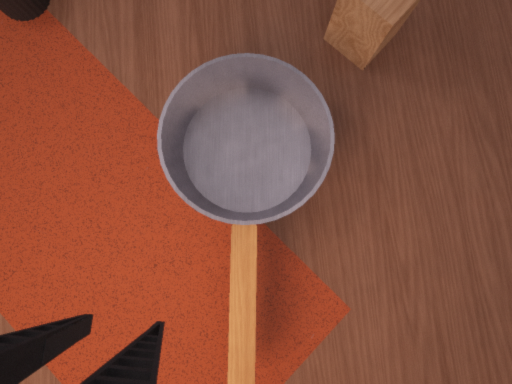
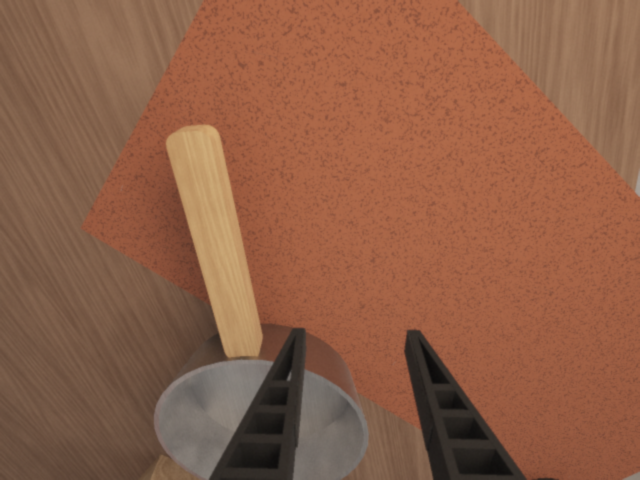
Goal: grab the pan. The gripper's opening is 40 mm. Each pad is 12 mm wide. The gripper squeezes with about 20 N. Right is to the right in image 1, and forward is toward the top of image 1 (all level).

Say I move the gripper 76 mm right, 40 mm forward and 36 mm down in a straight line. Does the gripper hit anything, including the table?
No
